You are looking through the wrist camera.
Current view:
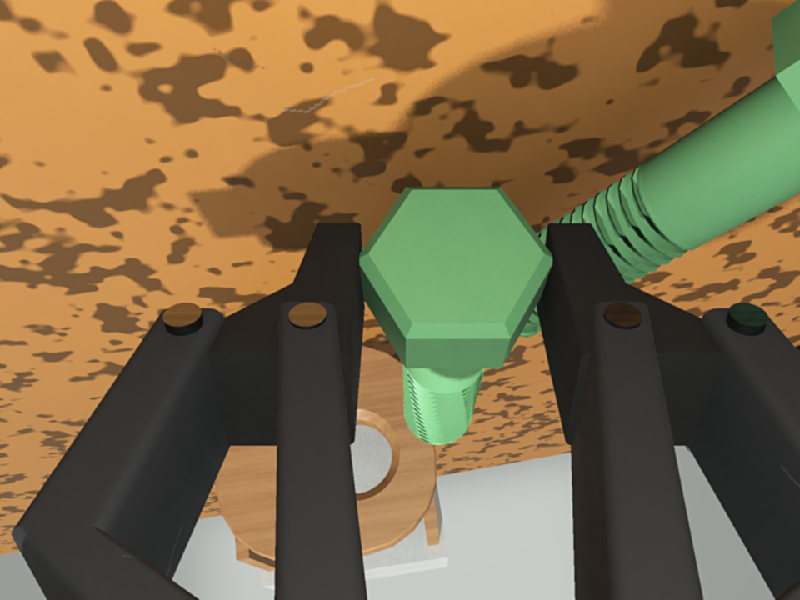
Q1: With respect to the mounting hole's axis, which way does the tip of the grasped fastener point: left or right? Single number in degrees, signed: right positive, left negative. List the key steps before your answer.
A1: Tip at (438, 412)
50 mm back along its center line: (448, 325)
If it were straight, that would be at (437, 336)
The difference has a component of 10.9 px right
At about 5.82 px/mm, that's 10.9 / 5.82 = 1.9 mm
Its rear end leans asin(1.9 / 50) = 2° that way, so its tip points left
Final answer: -2
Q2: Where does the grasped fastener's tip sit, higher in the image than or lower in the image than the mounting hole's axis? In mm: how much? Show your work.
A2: Tip at (438, 412), mounting hole at (353, 453)
Gap along the axis ≈ 2.3 mm
Pushed straight in, it lands at (438, 415)
Its miss has a component of 37.9 px up in the image
Scale that way ≈ 4.25 px/mm
Offset = 37.9 / 4.25 = 8.9 mm
Final answer: higher, 8.9 mm
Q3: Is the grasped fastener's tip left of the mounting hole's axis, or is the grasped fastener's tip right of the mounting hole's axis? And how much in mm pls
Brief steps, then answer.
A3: Tip at (438, 412), mounting hole at (353, 453)
Gap along the axis ≈ 2.3 mm
Pushed straight in, it lands at (438, 415)
Its miss has a component of 84.1 px right
Scale that way ≈ 4.3 px/mm
Offset = 84.1 / 4.3 = 19.6 mm
Final answer: right, 19.6 mm
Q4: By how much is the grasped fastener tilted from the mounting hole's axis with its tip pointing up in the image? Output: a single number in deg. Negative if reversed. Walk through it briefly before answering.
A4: Tip at (438, 412)
50 mm back along its center line: (448, 325)
If it were straight, that would be at (437, 336)
The difference has a component of 10.6 px up in the image
At about 5.43 px/mm, that's 10.6 / 5.43 = 2.0 mm
Its rear end leans asin(2.0 / 50) = 2° that way, so its tip points down in the image
Final answer: -2
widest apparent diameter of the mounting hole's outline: 76 px
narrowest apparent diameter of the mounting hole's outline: 73 px
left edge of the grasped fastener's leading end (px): (406, 412)
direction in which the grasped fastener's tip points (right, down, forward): [0.00, 0.44, 0.90]
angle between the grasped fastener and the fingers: 64°
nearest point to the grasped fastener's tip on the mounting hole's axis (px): (352, 451)
